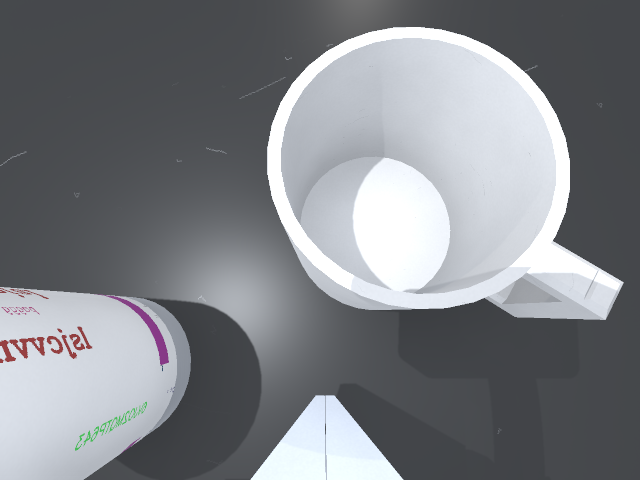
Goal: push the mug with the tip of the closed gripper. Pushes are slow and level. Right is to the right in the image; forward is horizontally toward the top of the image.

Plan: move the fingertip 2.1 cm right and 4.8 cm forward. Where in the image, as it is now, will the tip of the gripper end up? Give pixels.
(380, 268)

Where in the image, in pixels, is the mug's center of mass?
(399, 216)

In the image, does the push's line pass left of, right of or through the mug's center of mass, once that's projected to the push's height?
Through it

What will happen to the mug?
It slides along with almost no turn.

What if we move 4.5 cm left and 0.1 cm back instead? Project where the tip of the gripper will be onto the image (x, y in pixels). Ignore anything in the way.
(199, 404)

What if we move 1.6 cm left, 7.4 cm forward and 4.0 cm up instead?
(271, 164)
